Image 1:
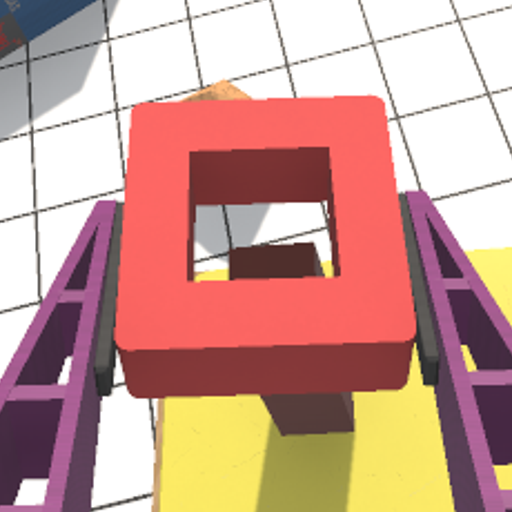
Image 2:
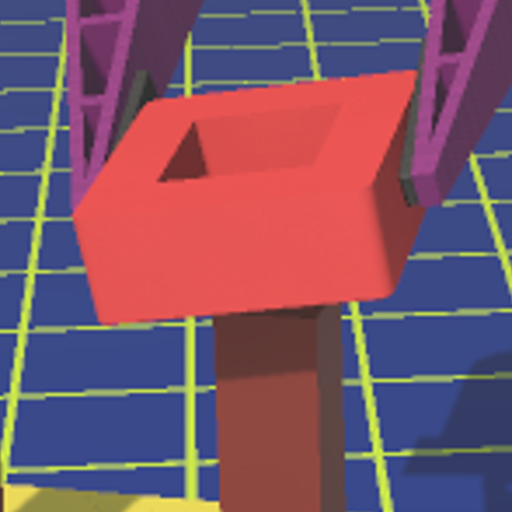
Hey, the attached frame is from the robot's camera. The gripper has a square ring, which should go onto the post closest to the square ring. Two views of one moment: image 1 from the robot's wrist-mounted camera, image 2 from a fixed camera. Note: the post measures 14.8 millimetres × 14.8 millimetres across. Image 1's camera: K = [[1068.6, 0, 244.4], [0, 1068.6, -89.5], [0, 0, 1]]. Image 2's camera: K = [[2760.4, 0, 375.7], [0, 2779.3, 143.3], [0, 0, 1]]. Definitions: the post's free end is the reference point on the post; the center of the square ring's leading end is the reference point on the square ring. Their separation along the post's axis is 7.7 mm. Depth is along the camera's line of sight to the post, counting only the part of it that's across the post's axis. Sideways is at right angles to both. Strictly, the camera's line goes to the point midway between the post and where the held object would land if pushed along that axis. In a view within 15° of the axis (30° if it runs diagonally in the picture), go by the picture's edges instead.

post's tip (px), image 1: (271, 287)
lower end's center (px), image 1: (263, 264)
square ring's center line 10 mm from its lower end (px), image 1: (262, 231)
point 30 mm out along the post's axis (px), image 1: (237, 206)
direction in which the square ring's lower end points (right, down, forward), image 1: [0.03, 0.73, 0.68]
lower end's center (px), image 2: (275, 246)
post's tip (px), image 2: (277, 296)
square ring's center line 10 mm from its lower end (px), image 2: (260, 181)
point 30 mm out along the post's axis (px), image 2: (271, 92)
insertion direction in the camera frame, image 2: [0.02, 0.95, 0.31]
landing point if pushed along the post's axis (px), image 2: (276, 298)
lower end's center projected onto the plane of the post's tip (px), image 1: (271, 283)
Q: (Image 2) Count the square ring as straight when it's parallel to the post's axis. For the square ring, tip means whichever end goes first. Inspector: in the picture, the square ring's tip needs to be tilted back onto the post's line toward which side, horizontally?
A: Left
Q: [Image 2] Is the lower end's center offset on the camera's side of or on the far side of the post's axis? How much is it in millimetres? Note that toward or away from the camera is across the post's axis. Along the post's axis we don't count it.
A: 0.7 mm to the camera's side
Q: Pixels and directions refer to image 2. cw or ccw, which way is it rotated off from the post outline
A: ccw
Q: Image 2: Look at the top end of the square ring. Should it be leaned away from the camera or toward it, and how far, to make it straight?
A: Away from the camera, 3 degrees
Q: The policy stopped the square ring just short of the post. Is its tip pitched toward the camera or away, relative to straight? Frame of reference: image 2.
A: Its tip is pitched away from the camera.
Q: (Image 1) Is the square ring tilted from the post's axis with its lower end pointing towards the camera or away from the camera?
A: towards
